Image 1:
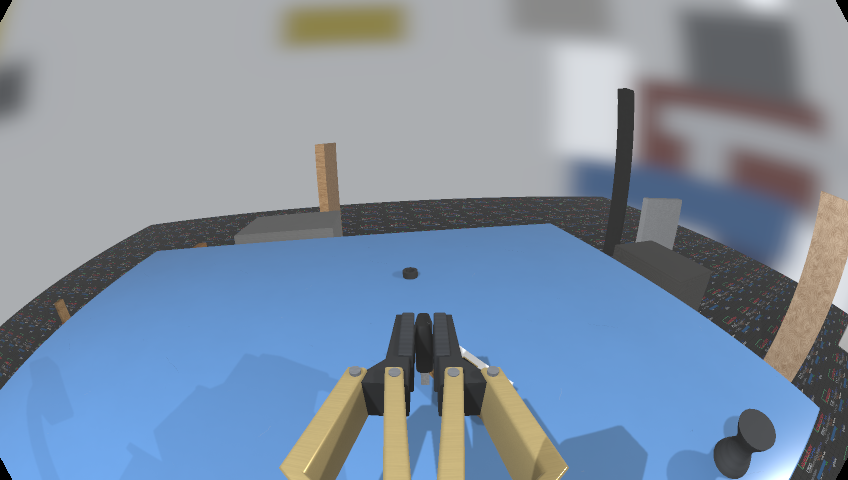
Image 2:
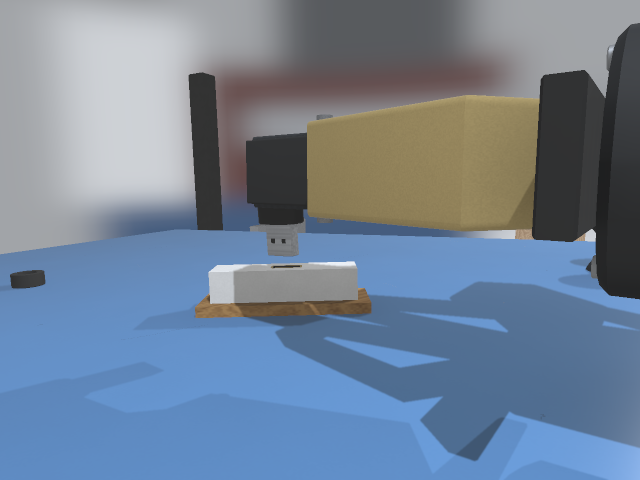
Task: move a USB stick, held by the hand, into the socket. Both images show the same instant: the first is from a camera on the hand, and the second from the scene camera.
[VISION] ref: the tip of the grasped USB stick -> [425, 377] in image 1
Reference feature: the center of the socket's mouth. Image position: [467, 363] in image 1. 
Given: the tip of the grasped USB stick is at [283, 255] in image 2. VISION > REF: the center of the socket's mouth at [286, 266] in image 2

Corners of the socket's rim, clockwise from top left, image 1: [458, 360], [463, 357], [476, 366], [471, 370]
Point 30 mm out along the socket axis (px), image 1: [470, 327]
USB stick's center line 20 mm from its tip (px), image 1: [424, 351]
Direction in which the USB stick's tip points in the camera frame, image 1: [0.03, 0.95, 0.31]
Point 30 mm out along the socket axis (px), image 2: [284, 200]
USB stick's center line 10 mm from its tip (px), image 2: [281, 228]
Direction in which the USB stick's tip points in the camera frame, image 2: [0.06, 0.99, 0.12]
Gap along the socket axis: 10.8 mm
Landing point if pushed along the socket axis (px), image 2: [284, 283]
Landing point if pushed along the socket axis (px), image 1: [425, 390]
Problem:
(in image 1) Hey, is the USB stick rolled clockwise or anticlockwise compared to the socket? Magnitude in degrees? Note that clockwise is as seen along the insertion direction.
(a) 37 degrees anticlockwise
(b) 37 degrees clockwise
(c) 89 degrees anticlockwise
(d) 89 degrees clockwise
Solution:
b
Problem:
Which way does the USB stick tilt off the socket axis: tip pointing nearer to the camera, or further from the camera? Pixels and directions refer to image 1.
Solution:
Nearer
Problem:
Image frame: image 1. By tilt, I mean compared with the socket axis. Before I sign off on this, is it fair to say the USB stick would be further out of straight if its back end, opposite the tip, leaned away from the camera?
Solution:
Yes
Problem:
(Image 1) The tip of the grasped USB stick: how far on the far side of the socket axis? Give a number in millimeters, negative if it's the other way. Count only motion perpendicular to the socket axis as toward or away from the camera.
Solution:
-24.7
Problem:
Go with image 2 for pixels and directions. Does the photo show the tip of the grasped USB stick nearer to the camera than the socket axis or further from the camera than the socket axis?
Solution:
Nearer
